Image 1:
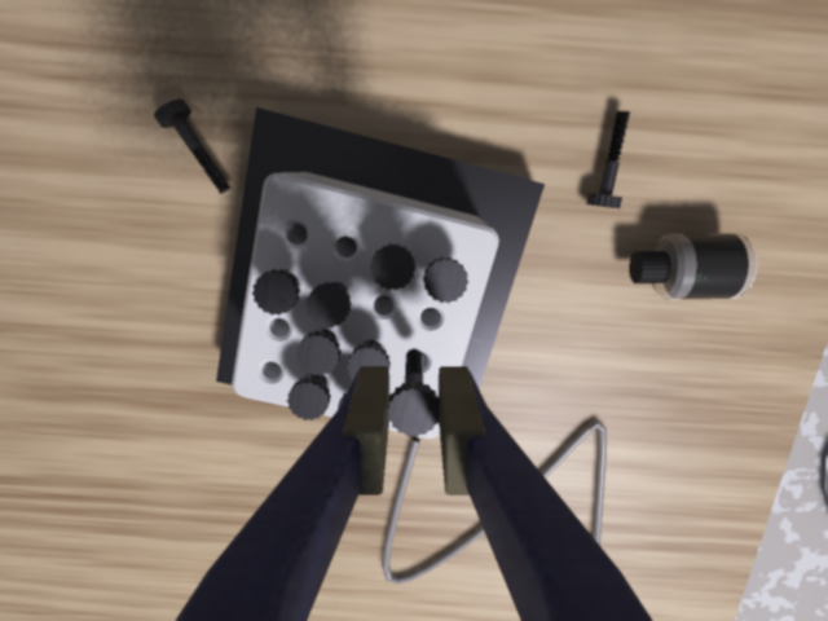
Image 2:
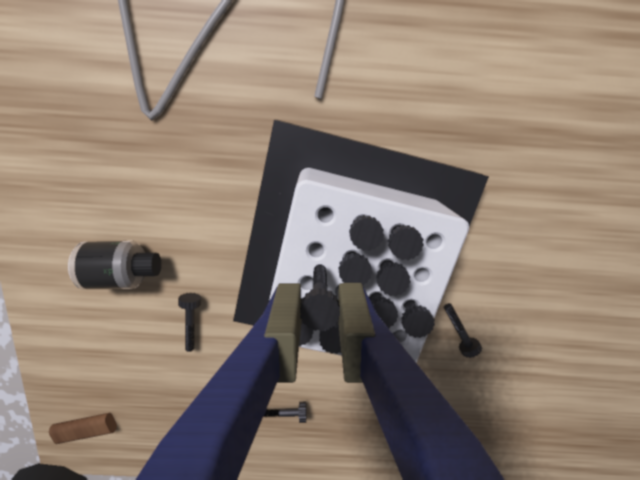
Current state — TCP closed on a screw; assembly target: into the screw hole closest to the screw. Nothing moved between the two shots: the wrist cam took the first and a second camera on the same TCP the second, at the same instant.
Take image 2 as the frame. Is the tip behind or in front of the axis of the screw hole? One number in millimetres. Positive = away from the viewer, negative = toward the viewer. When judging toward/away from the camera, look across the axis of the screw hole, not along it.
6

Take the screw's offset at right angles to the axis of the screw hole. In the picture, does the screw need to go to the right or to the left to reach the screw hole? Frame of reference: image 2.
It needs to go to the left.

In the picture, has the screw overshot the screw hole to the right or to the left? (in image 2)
It has overshot to the right.

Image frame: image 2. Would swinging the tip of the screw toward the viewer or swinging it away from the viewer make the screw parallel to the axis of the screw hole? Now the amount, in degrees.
toward, 1 degree

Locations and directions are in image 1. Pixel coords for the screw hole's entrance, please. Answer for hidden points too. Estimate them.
[418, 361]

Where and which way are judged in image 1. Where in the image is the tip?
[414, 355]

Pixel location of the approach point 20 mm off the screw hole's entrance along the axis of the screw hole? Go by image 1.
[418, 385]

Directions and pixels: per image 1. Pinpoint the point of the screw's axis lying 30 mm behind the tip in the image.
[414, 396]

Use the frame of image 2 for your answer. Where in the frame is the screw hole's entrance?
[316, 250]

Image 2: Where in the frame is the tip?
[319, 269]

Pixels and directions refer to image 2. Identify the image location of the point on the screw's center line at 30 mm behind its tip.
[319, 300]

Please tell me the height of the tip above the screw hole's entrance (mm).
9 mm

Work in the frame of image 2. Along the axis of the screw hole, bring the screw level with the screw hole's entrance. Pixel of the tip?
[319, 262]

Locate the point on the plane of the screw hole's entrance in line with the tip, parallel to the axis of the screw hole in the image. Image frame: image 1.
[414, 346]
